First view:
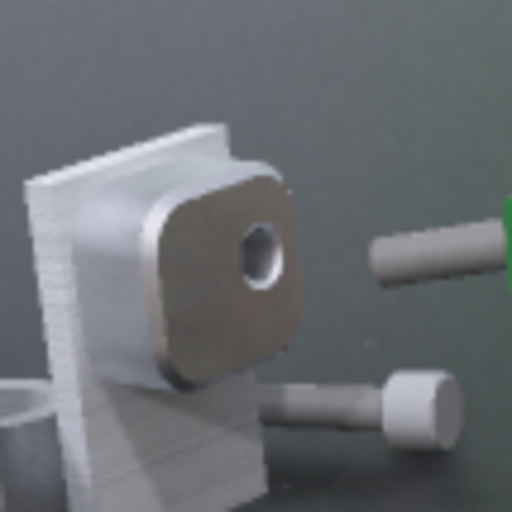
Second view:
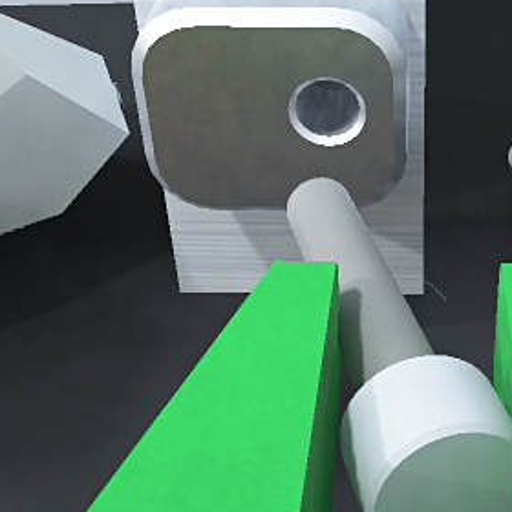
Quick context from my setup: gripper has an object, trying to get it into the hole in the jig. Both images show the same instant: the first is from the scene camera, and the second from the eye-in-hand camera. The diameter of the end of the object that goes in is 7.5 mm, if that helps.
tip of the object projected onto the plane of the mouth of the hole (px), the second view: (333, 109)

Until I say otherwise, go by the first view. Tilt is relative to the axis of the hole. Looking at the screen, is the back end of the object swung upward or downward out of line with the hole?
upward

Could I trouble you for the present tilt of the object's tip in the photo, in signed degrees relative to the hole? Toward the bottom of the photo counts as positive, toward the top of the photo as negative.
+13°
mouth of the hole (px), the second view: (327, 111)
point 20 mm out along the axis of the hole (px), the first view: (362, 266)
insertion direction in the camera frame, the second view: [0.02, -0.56, 0.83]
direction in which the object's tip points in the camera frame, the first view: [-0.92, 0.05, 0.39]
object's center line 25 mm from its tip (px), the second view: (371, 320)
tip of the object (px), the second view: (319, 207)
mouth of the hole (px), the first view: (261, 256)

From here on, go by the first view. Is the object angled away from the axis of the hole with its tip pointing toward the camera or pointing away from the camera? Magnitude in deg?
14 degrees toward

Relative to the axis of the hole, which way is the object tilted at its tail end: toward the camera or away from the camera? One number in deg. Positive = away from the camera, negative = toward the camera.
14
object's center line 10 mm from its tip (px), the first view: (440, 254)
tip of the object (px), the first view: (381, 263)
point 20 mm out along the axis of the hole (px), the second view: (313, 196)
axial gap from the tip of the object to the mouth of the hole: 23 mm
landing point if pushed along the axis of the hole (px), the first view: (265, 251)

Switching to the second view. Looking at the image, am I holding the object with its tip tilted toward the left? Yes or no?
Yes

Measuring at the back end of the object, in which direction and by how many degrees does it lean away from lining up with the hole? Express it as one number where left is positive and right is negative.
-15°
